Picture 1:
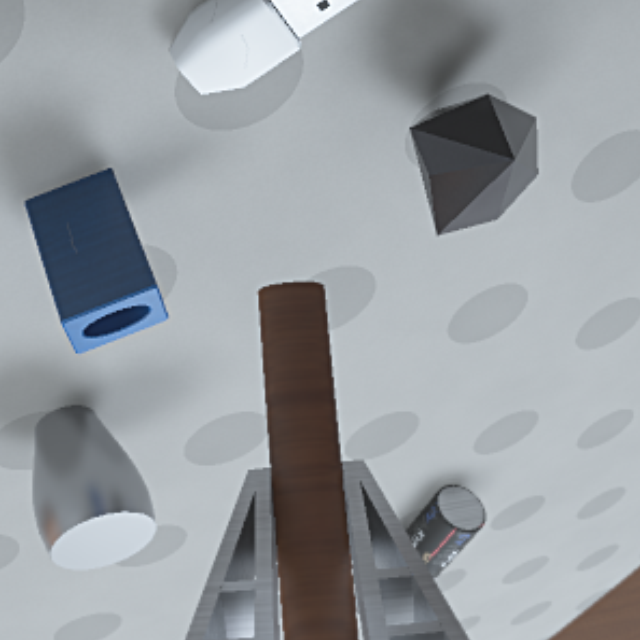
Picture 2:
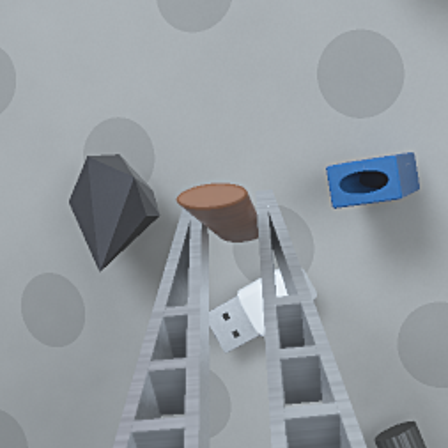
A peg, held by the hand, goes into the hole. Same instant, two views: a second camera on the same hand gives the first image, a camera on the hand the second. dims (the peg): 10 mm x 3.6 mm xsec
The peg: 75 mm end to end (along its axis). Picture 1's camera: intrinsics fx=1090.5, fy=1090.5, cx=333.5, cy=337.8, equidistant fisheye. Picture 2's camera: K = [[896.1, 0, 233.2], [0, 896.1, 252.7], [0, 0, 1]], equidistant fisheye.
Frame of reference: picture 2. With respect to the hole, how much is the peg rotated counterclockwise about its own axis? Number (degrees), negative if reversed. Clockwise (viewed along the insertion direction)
-2.1
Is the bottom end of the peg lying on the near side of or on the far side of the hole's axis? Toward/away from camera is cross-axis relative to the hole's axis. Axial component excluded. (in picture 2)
Far side
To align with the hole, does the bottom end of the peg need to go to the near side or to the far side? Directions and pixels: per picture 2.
Near side
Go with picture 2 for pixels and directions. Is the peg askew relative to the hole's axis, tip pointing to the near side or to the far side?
Far side
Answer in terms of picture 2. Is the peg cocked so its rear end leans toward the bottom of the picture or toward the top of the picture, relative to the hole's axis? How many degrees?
5.2 deg up
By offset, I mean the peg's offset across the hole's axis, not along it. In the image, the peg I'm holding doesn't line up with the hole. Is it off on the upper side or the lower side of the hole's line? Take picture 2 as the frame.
lower
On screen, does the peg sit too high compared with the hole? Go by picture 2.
No
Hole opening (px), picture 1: (116, 321)
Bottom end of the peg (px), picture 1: (291, 286)
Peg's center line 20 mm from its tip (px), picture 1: (301, 411)
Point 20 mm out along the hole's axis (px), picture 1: (153, 423)
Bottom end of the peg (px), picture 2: (242, 234)
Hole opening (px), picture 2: (363, 182)
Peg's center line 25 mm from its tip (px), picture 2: (235, 225)
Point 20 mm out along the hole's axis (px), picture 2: (343, 188)
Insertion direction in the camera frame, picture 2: [0.34, -0.14, 0.93]
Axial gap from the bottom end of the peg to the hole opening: 10.7 mm
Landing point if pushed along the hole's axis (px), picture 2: (257, 228)
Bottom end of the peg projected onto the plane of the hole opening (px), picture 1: (266, 236)
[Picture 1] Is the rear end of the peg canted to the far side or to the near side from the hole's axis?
Far side
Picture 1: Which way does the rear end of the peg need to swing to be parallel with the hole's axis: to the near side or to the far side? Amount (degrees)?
7.6 deg to the near side
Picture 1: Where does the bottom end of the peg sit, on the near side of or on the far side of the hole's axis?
Near side
